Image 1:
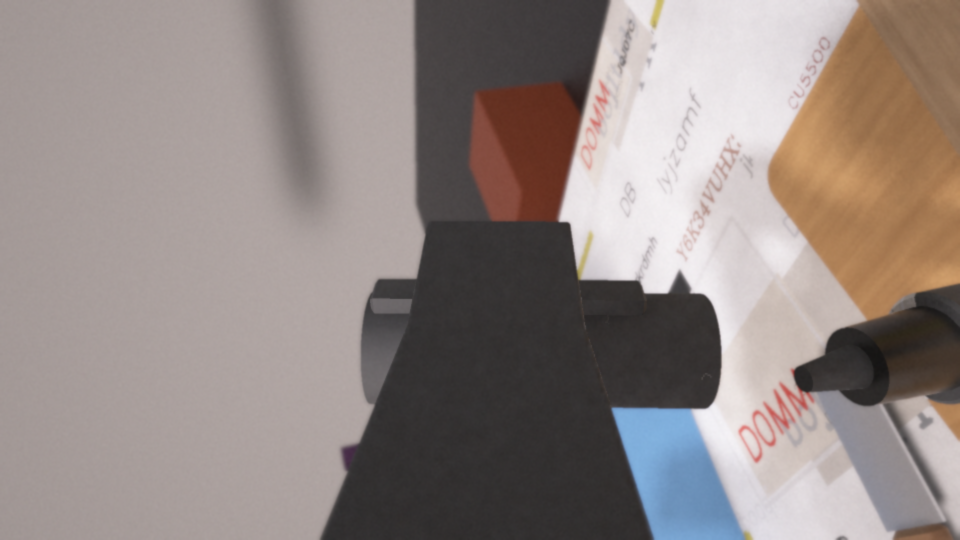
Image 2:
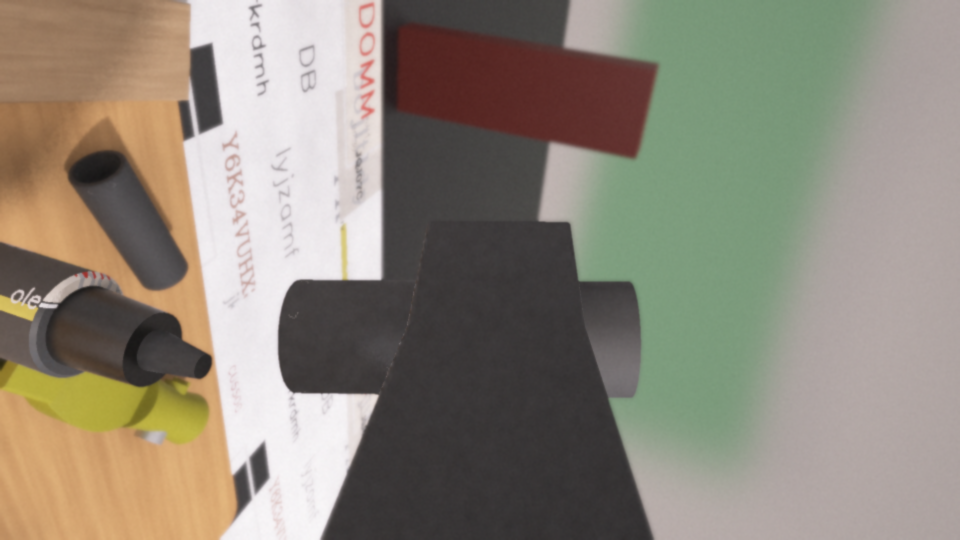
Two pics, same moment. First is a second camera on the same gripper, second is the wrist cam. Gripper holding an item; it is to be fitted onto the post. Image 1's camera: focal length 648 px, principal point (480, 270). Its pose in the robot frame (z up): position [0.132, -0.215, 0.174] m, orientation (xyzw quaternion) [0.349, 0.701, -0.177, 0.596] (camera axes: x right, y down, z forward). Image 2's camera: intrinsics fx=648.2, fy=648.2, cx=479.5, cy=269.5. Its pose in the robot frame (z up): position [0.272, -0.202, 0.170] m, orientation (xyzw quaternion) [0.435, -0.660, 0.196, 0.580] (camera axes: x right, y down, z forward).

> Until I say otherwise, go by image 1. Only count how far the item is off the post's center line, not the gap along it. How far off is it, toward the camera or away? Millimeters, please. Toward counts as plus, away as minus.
-6.0 mm
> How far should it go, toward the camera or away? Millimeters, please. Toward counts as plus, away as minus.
+6.0 mm
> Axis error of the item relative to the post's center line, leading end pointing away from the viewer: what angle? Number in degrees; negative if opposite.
-13
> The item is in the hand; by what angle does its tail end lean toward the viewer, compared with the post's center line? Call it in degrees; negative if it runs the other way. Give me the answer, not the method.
-13
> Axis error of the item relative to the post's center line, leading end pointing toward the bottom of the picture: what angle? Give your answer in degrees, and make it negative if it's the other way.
14
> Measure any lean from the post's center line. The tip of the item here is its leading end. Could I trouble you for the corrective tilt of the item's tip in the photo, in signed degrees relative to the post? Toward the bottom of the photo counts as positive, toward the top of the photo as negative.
-14°
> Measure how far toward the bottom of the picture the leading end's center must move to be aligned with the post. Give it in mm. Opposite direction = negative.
6.9
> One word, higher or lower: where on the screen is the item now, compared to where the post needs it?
higher
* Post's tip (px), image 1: (803, 379)
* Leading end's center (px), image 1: (703, 350)
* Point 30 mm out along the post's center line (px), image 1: (603, 427)
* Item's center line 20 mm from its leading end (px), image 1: (565, 349)
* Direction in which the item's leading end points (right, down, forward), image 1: [1.00, 0.01, -0.04]
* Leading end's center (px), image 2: (296, 335)
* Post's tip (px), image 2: (203, 366)
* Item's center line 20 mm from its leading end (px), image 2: (431, 337)
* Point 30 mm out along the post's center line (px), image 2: (394, 431)
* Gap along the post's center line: 9.7 mm
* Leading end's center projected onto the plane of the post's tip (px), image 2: (241, 318)
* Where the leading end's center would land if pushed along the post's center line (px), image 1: (761, 337)
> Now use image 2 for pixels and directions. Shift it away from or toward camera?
Toward
